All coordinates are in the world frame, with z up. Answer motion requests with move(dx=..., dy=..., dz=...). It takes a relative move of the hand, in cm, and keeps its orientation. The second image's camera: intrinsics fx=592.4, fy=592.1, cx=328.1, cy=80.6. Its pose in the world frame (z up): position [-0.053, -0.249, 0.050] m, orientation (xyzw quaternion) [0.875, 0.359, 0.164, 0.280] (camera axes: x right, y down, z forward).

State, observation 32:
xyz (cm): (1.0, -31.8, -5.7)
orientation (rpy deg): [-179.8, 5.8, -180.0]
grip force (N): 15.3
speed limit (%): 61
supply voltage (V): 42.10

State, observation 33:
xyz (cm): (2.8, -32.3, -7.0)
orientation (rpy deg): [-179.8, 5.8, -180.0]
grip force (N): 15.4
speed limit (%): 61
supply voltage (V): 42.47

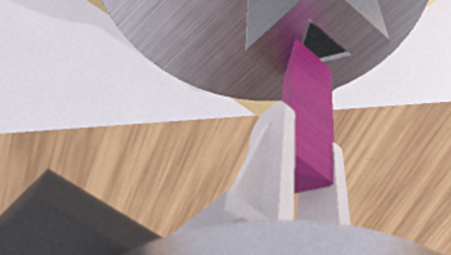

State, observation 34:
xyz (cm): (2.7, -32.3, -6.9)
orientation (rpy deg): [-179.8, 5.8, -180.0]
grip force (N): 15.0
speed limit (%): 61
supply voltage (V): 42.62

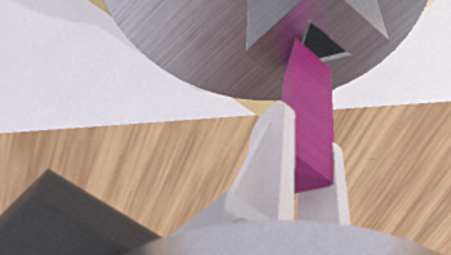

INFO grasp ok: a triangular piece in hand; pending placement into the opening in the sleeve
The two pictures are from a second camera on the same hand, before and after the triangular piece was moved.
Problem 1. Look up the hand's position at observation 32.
(1.0, -31.8, -5.7)
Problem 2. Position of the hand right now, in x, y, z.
(2.7, -32.3, -6.9)
